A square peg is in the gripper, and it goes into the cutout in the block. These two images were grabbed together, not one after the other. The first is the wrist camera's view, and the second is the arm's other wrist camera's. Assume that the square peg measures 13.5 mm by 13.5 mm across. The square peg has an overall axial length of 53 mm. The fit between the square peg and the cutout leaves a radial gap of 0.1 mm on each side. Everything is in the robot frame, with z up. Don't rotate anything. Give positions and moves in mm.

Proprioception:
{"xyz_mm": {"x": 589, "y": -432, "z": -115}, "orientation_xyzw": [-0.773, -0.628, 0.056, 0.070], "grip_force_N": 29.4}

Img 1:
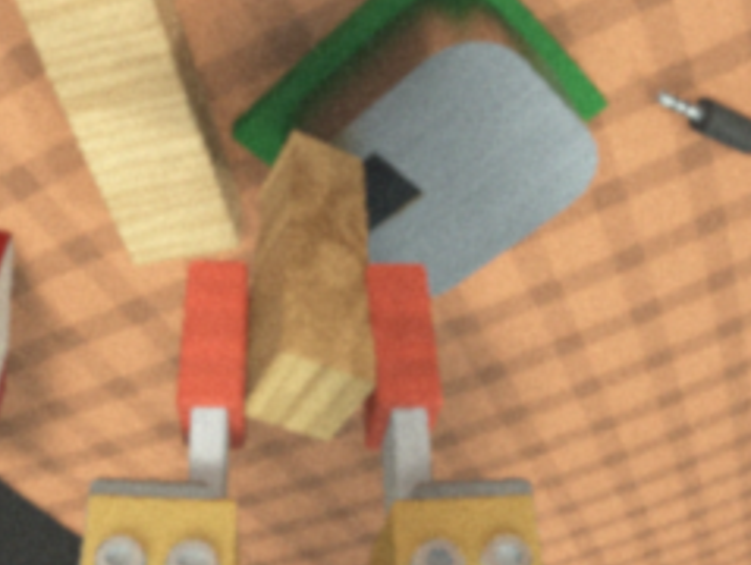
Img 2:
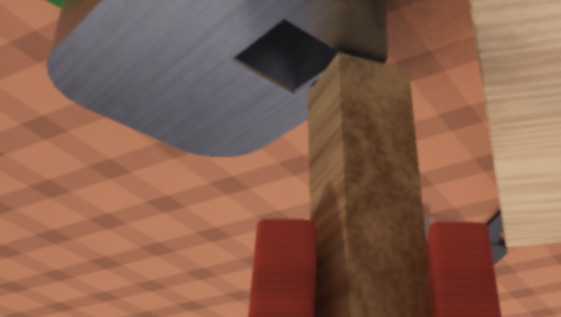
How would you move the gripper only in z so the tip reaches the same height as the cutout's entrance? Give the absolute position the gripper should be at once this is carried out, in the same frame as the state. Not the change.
{"x": 589, "y": -432, "z": -116}
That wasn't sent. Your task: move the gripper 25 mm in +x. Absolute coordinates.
{"x": 614, "y": -432, "z": -115}
